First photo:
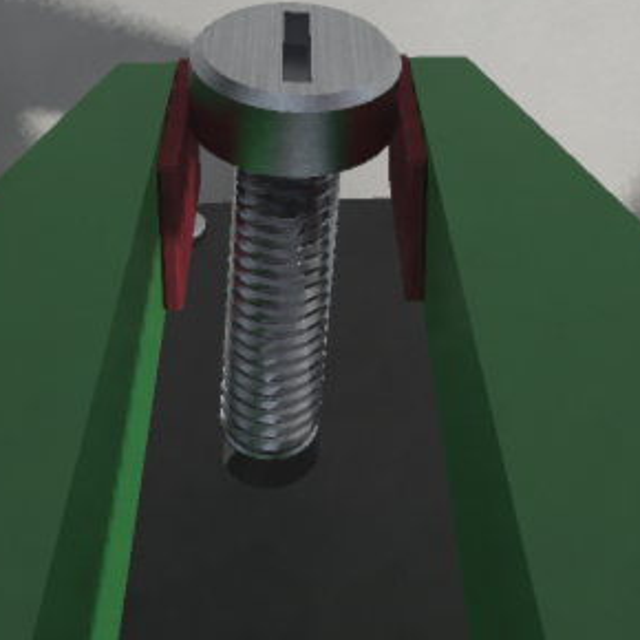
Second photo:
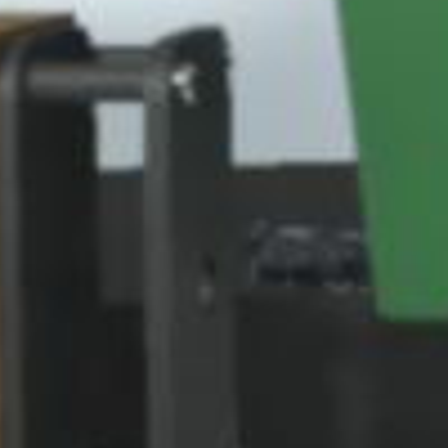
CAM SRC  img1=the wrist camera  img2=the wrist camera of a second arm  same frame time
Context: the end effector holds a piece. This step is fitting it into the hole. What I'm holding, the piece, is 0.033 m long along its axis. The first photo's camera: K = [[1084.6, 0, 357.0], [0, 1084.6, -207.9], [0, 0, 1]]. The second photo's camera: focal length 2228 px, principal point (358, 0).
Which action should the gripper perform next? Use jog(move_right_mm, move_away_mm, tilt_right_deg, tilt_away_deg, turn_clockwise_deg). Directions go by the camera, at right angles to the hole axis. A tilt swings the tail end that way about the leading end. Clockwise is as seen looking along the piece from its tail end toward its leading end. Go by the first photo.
jog(0.1, 4.0, -4, 0, 0)
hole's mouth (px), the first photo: (271, 445)
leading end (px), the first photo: (269, 422)
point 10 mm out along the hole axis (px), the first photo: (269, 347)
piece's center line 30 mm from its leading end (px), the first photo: (294, 84)
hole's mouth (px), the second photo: (208, 284)
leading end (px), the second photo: (255, 255)
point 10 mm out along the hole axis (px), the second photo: (282, 286)
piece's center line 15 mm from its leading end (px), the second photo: (366, 259)
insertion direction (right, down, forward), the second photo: [-0.99, 0.00, 0.16]
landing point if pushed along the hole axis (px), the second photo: (208, 254)
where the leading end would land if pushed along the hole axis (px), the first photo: (270, 487)

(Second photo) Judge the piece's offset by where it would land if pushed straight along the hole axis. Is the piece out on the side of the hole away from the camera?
No
